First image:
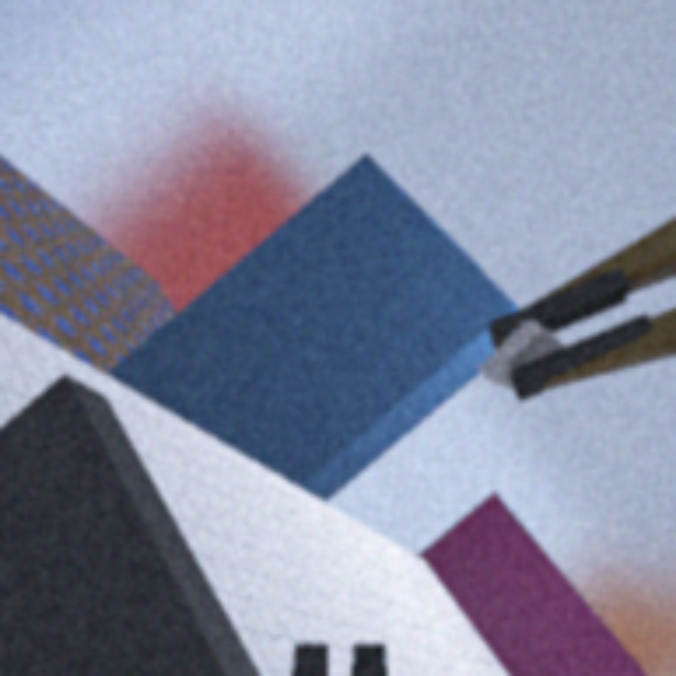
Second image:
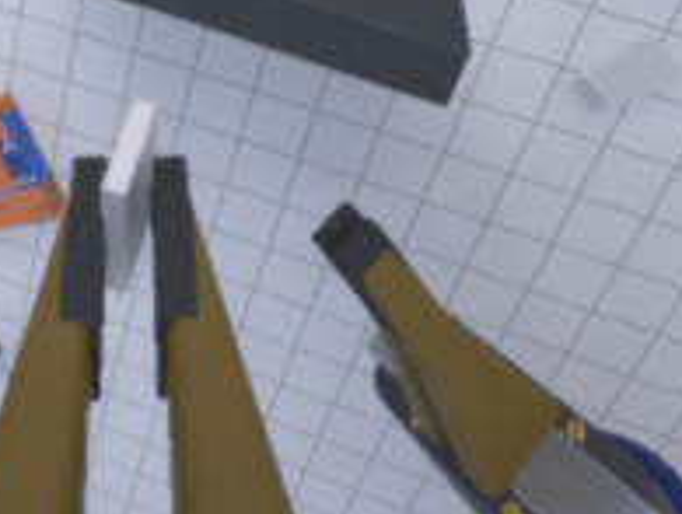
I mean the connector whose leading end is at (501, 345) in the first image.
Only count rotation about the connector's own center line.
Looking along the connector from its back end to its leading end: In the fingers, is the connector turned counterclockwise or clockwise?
clockwise
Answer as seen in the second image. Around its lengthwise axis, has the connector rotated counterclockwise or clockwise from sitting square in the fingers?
clockwise
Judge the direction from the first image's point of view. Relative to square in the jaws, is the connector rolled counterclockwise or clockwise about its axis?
counterclockwise
